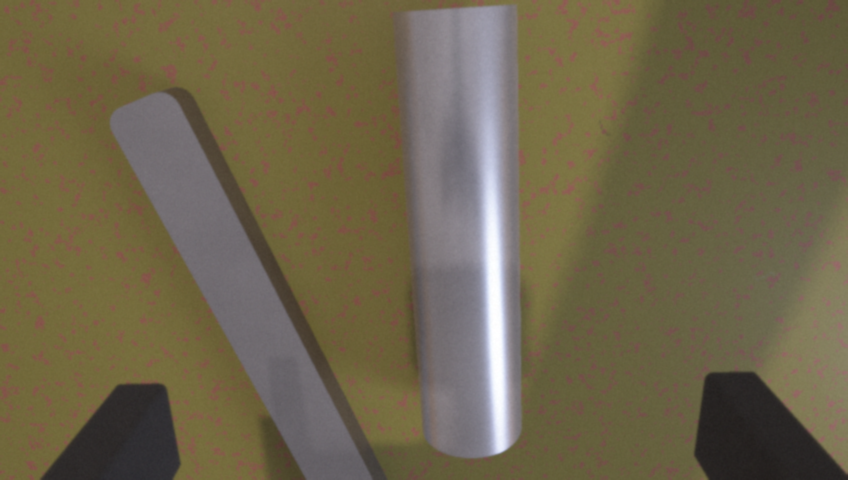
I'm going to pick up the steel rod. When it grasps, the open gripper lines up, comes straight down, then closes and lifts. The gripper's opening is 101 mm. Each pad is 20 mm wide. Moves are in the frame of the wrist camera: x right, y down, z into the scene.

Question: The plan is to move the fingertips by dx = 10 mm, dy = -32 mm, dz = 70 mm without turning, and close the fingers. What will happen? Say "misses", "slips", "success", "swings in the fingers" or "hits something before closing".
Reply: slips

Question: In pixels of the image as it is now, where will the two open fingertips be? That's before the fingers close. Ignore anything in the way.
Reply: [297, 251] and [630, 243]

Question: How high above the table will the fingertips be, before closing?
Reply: 27 mm
